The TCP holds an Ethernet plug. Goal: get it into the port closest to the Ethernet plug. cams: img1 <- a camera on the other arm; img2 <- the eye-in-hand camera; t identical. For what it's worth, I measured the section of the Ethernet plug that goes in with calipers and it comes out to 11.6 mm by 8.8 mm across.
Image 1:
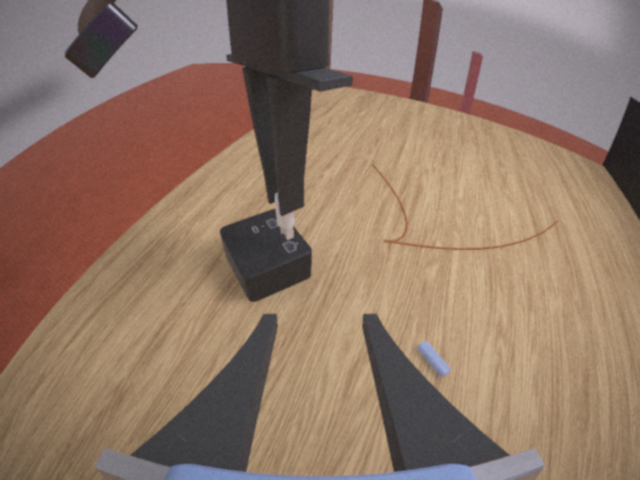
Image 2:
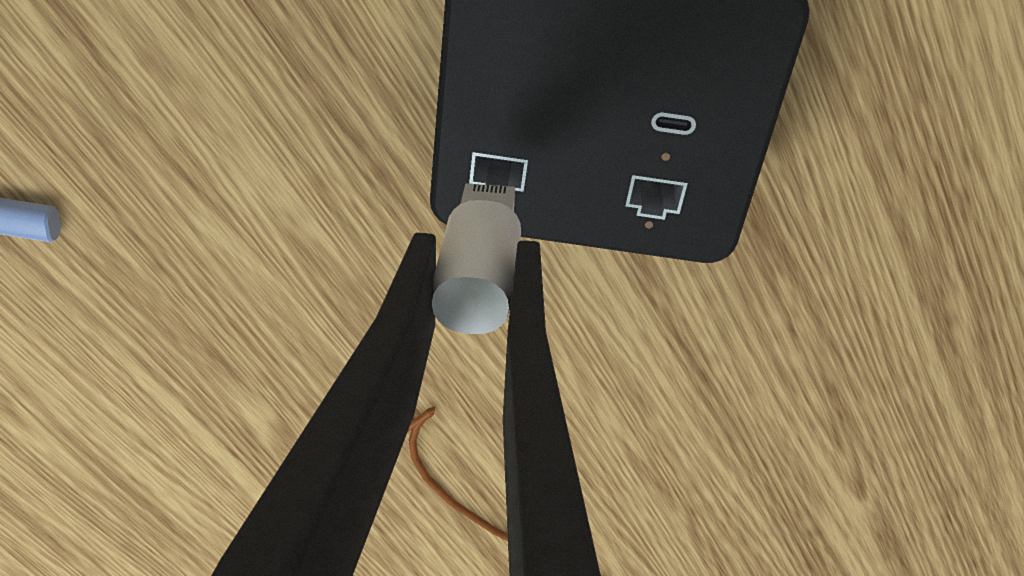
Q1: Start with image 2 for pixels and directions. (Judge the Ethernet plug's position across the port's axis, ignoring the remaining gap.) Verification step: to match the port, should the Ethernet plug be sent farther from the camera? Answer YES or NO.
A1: YES
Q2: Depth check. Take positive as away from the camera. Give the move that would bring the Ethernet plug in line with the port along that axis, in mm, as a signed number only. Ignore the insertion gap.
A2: +1.8
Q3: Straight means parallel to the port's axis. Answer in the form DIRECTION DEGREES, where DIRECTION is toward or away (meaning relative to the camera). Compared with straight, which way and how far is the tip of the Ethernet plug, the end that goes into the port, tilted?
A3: away 1.8
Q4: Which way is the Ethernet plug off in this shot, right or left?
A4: It's off to the left.
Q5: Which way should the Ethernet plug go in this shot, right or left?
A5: It should go right.
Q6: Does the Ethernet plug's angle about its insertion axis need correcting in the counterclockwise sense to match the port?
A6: No.
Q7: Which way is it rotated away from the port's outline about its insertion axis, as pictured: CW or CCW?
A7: CCW
